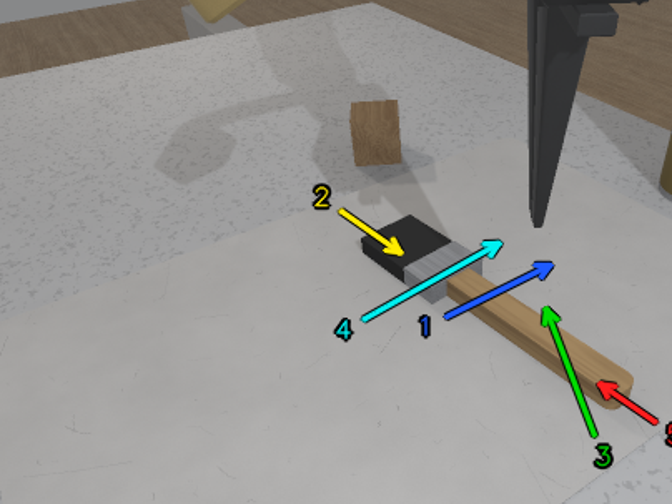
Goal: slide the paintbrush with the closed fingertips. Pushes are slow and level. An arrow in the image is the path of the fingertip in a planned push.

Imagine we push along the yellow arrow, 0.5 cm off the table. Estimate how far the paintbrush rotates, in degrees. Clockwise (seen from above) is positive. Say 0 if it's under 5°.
0
